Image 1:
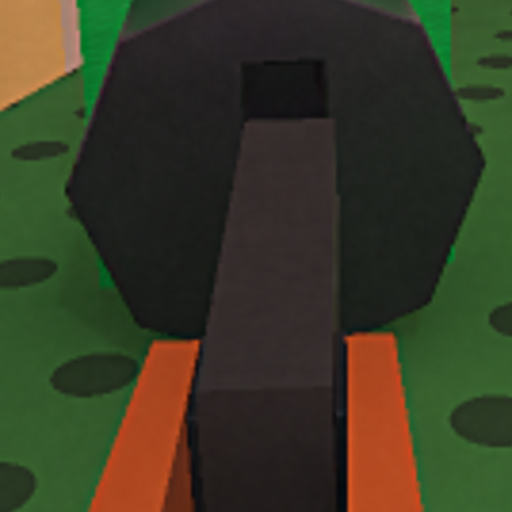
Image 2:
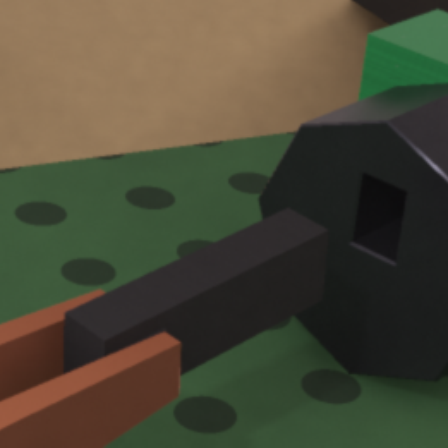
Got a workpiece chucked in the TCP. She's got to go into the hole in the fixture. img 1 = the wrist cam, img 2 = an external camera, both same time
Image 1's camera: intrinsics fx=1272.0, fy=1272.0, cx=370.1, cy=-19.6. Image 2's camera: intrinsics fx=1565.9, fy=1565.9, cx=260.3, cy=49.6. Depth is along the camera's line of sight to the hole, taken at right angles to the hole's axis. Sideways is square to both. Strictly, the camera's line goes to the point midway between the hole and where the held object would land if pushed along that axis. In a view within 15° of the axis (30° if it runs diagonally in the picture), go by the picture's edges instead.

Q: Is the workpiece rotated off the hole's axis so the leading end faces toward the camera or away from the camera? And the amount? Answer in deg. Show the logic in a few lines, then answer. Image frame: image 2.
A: If it were straight, the workpiece would be seen about 44° from end-on
It's seen about 50° from end-on
Its tail end leans 50 - 44 = 6° away from the camera, so its leading end points toward the camera
So: toward, 6 degrees
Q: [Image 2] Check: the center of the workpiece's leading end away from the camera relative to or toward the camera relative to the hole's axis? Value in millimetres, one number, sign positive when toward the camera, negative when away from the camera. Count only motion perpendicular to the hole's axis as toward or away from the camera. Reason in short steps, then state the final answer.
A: Image 2: leading end at (305, 253), hole at (377, 218)
Image 1: leading end at (292, 180), hole at (285, 120)
Let g be the gap along the axis, d the offset away from image 2's camera, and s the offset downward in image 2
s ≈ -0.2 mm
In image 2 it looks 24.3 mm out along the axis: 0.65 g + 0.76 d = 24.3
In image 1 it looks -0.2 mm across the axis (right is positive): -0.78 d + 0.63 s = -0.2
Solving: g = 37.3 mm, d = 0.1 mm
So: -0.1
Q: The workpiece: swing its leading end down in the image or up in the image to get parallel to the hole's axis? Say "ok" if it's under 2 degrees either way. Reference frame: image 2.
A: ok
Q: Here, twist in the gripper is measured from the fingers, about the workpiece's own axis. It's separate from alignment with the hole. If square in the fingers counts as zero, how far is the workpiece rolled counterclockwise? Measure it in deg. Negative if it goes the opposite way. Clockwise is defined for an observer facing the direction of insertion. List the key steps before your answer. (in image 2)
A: Across its leading end, its midline runs from (302, 288) to (308, 218)
Square in the fingers, that would run from (302, 288) to (308, 218)
So it's rolled about 0°
So: 0
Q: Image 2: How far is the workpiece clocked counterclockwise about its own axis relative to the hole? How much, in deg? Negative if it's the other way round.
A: 0
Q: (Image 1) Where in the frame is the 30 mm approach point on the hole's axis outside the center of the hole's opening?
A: (292, 167)
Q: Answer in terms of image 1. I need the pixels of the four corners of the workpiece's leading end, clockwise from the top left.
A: (245, 121), (334, 118), (338, 237), (251, 240)
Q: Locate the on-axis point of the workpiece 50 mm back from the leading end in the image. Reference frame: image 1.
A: (281, 320)
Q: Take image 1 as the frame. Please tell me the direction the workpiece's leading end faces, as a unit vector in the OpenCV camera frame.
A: [-0.02, -0.28, 0.96]
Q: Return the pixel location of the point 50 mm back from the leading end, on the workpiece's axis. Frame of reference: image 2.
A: (183, 315)
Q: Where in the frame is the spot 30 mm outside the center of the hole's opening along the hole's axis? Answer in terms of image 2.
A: (320, 246)
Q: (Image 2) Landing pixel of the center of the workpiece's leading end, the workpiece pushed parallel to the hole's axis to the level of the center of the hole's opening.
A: (377, 217)
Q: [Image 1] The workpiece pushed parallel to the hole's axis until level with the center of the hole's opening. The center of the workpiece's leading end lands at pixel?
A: (284, 120)
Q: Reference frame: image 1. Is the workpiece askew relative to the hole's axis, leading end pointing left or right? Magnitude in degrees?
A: right, 5 degrees
